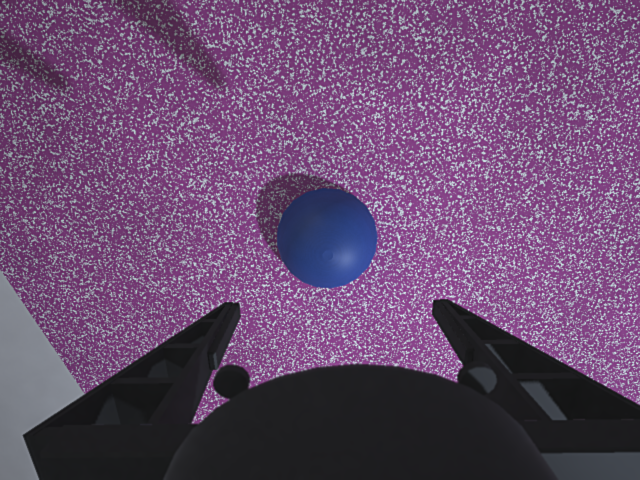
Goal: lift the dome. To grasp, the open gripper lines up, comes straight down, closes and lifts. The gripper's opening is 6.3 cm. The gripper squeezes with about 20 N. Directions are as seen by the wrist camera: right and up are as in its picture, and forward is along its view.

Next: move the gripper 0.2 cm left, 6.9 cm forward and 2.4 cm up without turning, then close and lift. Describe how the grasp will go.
It slips out of the fingers as they lift.

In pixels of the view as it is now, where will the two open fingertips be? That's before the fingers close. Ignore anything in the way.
(268, 238) and (385, 237)

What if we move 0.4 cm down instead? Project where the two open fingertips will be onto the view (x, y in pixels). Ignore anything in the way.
(240, 322) and (431, 319)

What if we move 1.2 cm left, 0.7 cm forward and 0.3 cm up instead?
(212, 297) and (391, 295)

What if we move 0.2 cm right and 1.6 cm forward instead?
(254, 300) and (422, 298)

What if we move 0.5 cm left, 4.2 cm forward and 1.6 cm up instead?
(251, 255) and (390, 253)

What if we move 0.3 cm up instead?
(240, 300) and (431, 297)

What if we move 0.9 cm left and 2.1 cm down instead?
(213, 373) and (404, 371)
